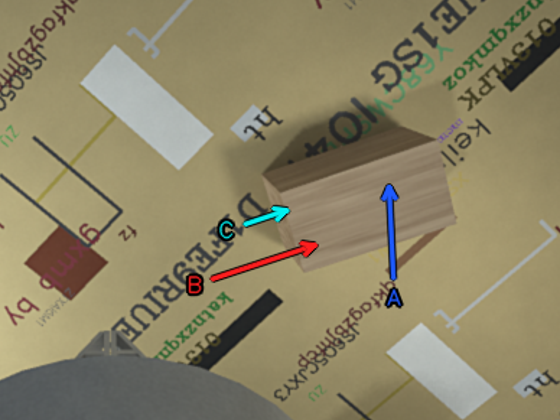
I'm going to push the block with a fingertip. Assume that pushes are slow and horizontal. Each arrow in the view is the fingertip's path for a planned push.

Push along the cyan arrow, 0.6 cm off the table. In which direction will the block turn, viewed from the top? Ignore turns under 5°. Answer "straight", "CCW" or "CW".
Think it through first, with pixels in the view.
The push goes from [245, 224] to [286, 210].
In the view, it goes mostly right.
The center of mass is at [354, 197]. Projected to the push's height, it's at [346, 191].
The push's line passes through the center of mass.
Pushing right, through the center of mass, slides it with almost no turn.
Answer: straight
